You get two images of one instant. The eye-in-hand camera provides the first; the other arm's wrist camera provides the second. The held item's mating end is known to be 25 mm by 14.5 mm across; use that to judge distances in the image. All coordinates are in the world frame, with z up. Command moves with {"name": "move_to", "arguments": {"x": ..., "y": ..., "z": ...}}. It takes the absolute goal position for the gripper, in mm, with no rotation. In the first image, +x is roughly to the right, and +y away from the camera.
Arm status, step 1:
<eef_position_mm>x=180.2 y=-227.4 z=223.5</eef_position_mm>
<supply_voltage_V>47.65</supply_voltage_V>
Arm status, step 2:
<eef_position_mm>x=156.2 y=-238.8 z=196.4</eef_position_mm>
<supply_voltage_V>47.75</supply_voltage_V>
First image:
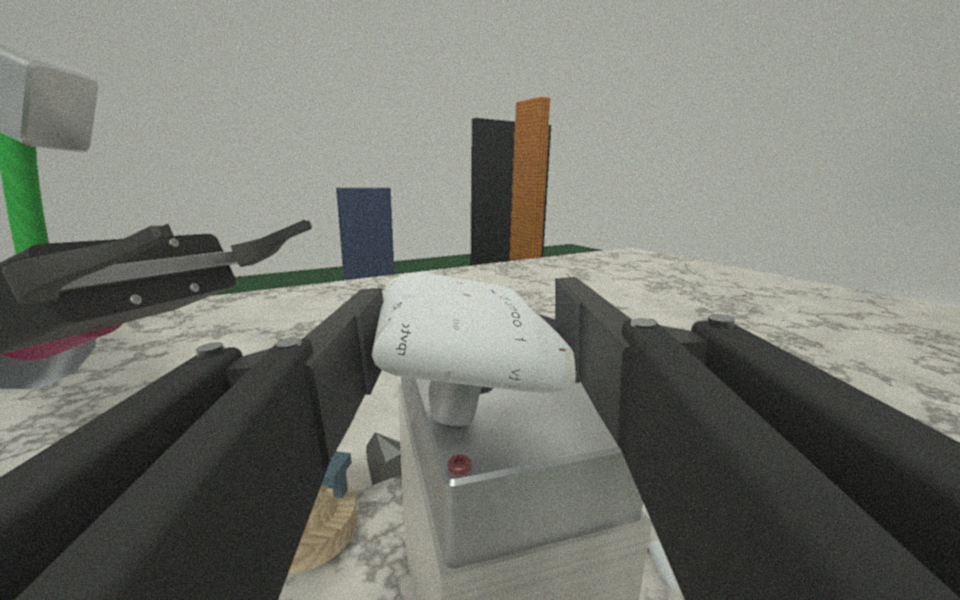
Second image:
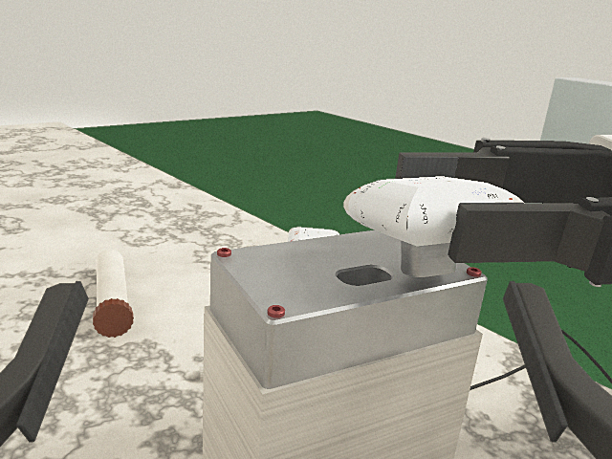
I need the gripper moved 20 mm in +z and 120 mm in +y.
{"name": "move_to", "arguments": {"x": 156.2, "y": -118.8, "z": 216.4}}

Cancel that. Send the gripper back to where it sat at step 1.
{"name": "move_to", "arguments": {"x": 180.2, "y": -227.4, "z": 223.5}}
